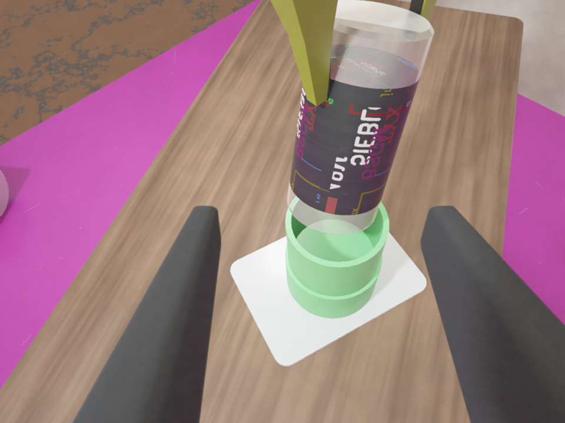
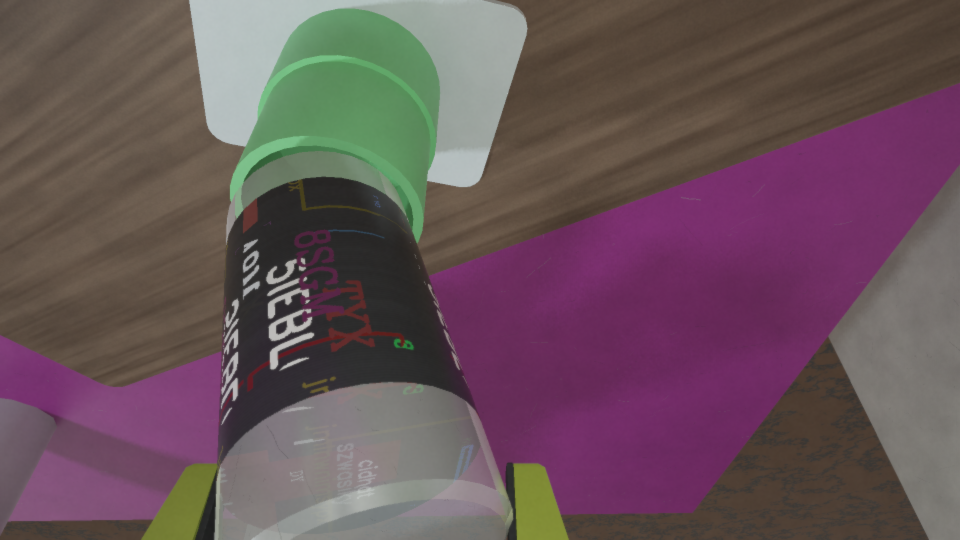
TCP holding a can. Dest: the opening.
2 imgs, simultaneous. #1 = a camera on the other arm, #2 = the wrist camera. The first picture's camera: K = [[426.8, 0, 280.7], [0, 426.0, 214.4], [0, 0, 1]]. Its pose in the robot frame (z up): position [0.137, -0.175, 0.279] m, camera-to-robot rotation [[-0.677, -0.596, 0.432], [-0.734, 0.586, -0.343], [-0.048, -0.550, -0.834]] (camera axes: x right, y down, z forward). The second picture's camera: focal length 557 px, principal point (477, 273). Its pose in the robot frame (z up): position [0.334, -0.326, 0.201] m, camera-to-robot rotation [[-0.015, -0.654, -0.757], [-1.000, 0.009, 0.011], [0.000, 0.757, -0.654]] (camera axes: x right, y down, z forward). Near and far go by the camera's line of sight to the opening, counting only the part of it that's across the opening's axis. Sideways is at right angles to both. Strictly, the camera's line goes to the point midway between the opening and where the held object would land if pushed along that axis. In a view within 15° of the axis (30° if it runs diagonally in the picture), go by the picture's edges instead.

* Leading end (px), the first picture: (331, 207)
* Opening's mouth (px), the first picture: (336, 220)
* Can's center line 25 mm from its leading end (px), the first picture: (339, 169)
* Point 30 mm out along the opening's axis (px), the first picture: (340, 189)
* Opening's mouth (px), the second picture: (329, 215)
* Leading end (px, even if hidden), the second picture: (319, 223)
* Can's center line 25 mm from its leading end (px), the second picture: (328, 279)
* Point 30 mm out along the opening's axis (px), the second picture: (309, 290)
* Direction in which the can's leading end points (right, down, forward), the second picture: [-0.30, -0.64, 0.71]
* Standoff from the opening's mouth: 8.9 mm
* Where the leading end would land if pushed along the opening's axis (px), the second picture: (324, 203)
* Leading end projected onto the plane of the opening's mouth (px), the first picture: (330, 215)

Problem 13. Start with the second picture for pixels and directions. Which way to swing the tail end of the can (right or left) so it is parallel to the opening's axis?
Left

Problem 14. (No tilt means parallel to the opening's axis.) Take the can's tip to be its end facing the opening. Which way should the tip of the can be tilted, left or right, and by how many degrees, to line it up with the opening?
Right, 13 degrees

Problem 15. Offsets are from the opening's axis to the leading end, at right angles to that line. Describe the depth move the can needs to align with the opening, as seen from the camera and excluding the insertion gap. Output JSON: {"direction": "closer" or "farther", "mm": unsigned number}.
{"direction": "farther", "mm": 4.5}

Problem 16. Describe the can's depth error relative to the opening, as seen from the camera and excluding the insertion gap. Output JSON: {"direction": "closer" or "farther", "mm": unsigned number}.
{"direction": "closer", "mm": 4.5}

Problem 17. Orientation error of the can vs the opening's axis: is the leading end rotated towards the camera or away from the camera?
Away

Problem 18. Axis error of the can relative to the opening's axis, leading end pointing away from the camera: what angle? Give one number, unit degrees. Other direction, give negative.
13

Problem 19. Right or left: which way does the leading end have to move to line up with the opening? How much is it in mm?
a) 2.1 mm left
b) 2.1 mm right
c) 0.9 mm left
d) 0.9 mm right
b

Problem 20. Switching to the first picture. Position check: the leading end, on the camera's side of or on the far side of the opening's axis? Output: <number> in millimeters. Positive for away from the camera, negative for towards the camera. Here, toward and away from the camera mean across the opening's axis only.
2.9

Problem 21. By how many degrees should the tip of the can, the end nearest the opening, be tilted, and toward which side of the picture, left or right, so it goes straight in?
6° to the right
